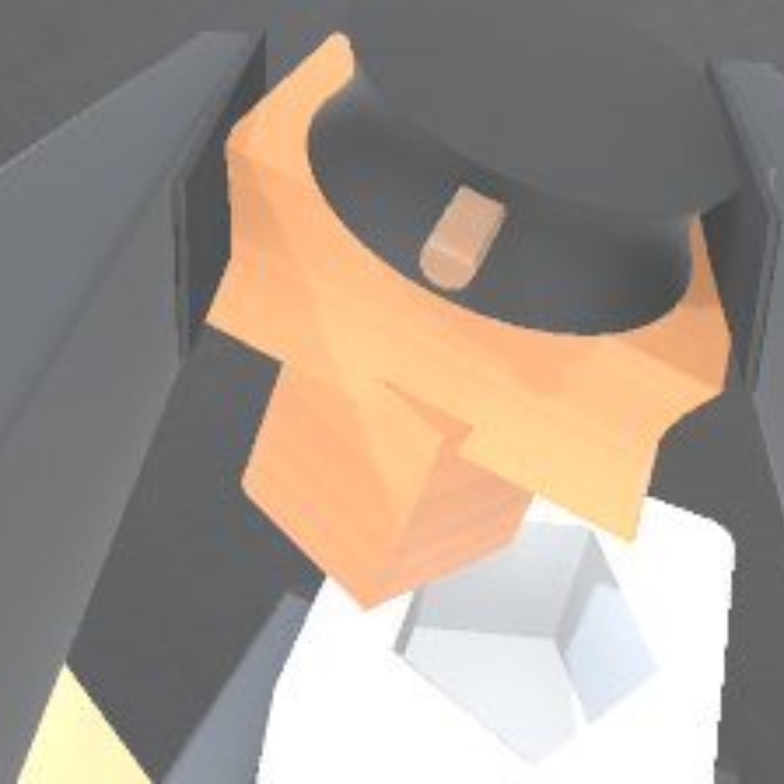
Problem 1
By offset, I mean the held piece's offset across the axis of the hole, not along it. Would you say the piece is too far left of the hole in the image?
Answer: Yes

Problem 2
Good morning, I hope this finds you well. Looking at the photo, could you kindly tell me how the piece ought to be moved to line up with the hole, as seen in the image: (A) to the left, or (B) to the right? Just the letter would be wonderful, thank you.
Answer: B

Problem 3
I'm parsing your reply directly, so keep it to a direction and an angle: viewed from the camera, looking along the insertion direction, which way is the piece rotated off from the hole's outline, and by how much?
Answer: clockwise 2°

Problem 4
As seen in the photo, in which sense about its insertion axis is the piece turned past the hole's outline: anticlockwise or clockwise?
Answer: clockwise

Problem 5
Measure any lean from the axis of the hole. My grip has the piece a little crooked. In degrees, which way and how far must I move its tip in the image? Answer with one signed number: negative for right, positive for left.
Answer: -7°
